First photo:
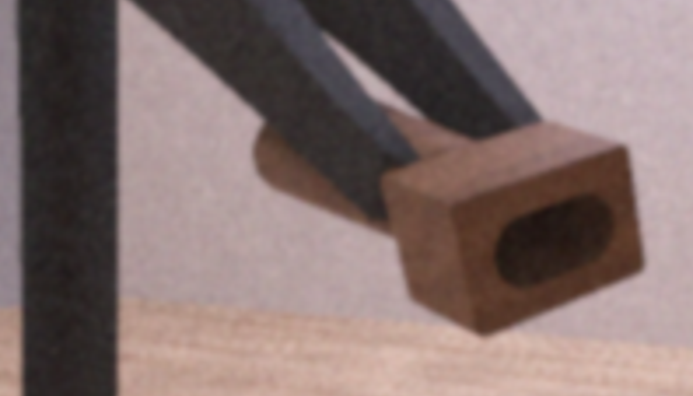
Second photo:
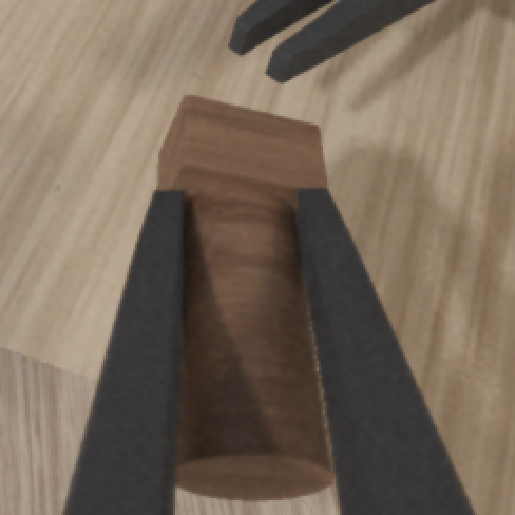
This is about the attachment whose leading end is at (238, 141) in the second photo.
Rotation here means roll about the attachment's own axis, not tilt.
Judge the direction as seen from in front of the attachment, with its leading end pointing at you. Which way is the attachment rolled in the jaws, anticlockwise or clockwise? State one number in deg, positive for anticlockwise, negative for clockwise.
19
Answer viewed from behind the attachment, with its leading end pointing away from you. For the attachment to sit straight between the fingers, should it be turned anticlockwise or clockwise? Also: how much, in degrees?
19° anticlockwise
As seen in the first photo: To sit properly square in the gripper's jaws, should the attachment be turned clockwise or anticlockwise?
clockwise
